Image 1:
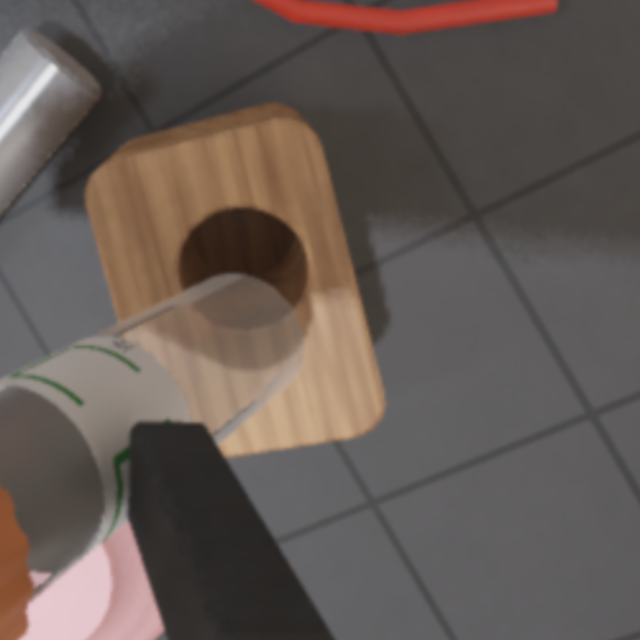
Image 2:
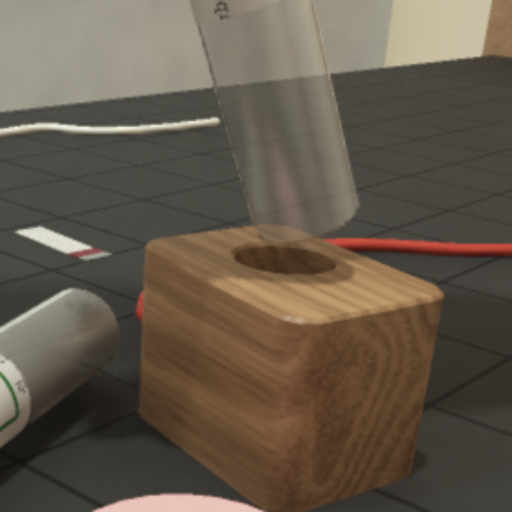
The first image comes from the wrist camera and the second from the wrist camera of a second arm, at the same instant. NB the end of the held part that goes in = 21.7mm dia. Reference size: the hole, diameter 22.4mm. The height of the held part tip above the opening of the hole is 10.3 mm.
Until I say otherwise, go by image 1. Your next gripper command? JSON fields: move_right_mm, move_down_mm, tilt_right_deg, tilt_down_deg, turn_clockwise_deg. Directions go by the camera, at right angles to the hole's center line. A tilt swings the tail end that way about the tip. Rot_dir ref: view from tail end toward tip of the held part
{"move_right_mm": -0.2, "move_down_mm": -8.9, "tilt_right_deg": 21, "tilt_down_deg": 1, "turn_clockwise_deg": 0}
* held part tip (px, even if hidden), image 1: (241, 336)
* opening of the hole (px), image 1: (242, 270)
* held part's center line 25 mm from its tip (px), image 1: (178, 376)
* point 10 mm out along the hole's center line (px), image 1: (242, 284)
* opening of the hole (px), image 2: (285, 257)
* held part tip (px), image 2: (307, 221)
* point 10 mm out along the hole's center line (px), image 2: (290, 212)
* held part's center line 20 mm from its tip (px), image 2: (283, 129)
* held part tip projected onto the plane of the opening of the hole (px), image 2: (302, 270)
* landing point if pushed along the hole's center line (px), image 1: (241, 319)
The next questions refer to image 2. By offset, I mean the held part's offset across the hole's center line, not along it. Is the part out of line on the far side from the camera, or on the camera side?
On the camera side, 8.1 mm.
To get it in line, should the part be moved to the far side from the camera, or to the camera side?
To the far side from the camera, 8.1 mm.
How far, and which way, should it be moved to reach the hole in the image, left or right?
3.9 mm left
